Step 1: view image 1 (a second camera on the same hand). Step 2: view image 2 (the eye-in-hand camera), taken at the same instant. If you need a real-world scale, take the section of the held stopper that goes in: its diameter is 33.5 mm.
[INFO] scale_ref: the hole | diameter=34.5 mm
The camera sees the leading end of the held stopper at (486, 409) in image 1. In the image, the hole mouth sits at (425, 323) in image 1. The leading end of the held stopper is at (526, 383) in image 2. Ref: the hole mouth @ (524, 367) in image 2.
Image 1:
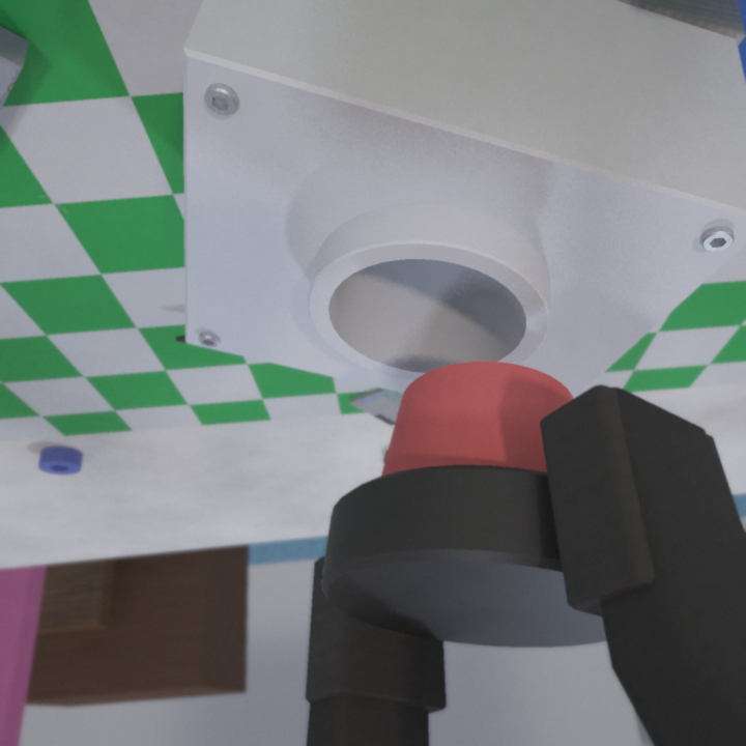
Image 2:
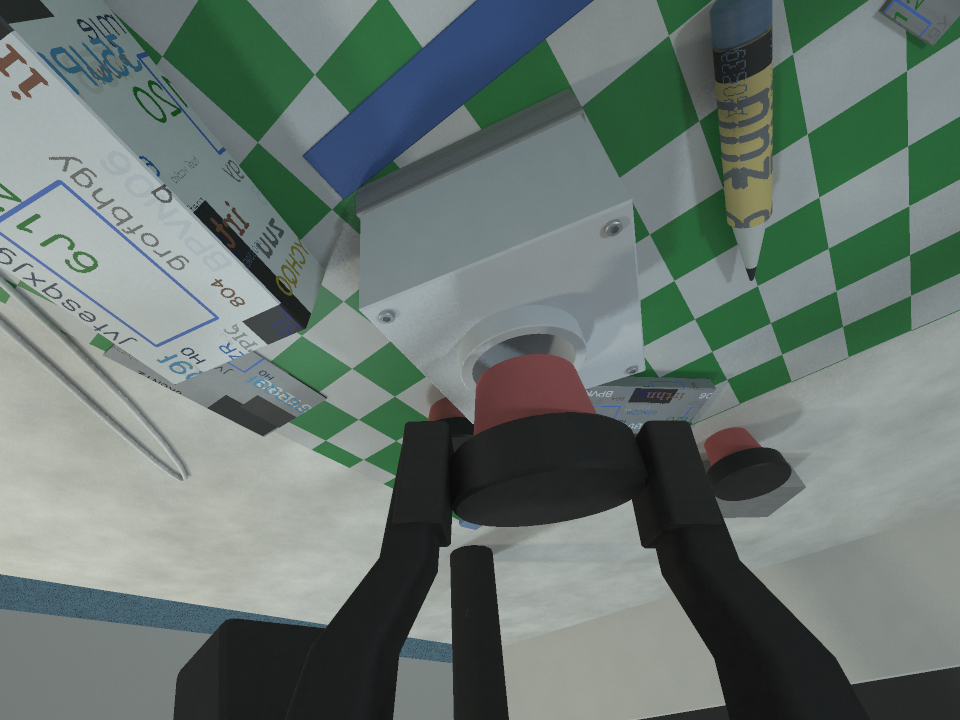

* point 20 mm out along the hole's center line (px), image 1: (414, 425)
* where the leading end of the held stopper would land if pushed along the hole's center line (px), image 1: (490, 342)
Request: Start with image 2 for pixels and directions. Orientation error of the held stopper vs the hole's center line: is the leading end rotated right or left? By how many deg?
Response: right, 3 degrees
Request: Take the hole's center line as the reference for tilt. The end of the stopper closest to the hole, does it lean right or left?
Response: It leans right.
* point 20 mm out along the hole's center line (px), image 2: (538, 421)
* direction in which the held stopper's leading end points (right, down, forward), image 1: [0.11, -0.84, 0.53]
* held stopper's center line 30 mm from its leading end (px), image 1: (482, 587)
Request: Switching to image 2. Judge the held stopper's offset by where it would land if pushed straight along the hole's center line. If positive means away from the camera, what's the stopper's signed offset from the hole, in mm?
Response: -12.4 mm
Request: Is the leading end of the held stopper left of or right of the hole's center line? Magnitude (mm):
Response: left, 0.7 mm
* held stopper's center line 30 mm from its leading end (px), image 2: (546, 488)
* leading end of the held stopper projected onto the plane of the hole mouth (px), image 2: (516, 346)
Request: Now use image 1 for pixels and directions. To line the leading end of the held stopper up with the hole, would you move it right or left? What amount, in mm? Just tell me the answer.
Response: left, 11.5 mm
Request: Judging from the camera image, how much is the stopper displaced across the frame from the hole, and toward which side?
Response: 11.5 mm toward the right
